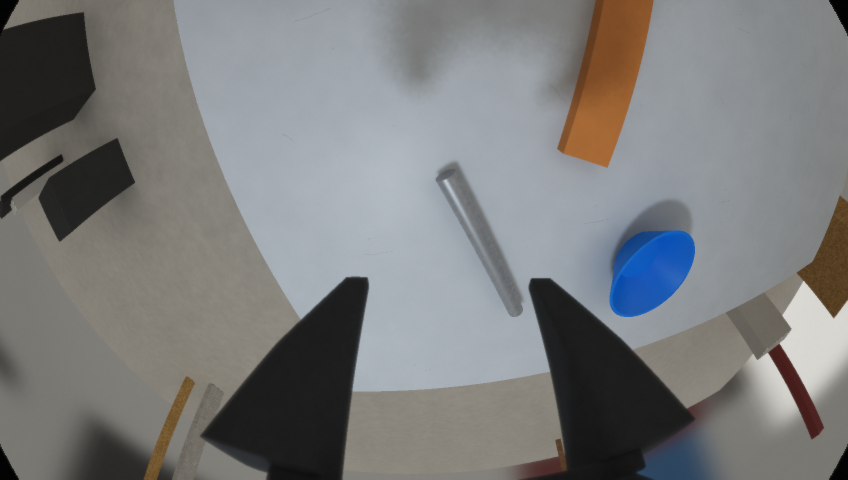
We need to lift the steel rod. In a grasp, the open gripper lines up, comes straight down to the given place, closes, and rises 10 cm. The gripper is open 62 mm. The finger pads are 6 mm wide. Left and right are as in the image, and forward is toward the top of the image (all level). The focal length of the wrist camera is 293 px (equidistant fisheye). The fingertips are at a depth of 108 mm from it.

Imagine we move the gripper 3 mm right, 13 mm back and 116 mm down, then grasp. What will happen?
It swings in the fingers, since they grip too far from its center of mass.

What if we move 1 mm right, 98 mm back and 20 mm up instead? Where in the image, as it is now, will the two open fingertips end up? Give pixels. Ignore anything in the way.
[389, 425] and [494, 424]

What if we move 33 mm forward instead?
[357, 203] and [549, 207]

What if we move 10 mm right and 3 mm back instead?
[395, 288] and [549, 288]

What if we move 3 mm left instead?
[360, 281] and [521, 283]
